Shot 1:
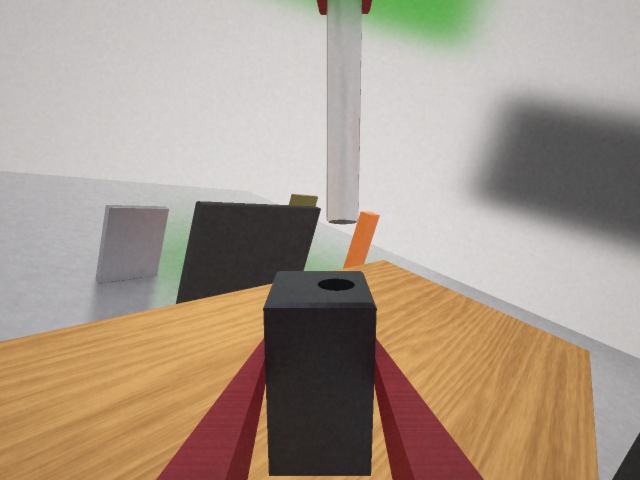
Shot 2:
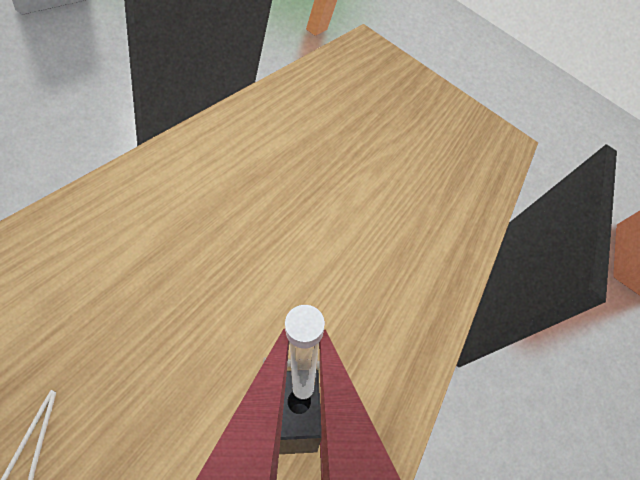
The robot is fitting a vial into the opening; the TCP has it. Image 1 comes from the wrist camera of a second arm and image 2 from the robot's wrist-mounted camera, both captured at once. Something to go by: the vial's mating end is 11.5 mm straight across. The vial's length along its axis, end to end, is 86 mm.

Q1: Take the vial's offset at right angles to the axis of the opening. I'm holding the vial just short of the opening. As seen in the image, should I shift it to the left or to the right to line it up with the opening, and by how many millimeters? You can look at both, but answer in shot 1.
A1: To the left, 2 mm
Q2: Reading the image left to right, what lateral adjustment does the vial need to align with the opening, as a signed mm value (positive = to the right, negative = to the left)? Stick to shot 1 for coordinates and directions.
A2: -2 mm
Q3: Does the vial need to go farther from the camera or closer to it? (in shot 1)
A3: Closer to the camera, by 2 mm.
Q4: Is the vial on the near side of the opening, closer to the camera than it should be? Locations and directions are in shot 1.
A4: No
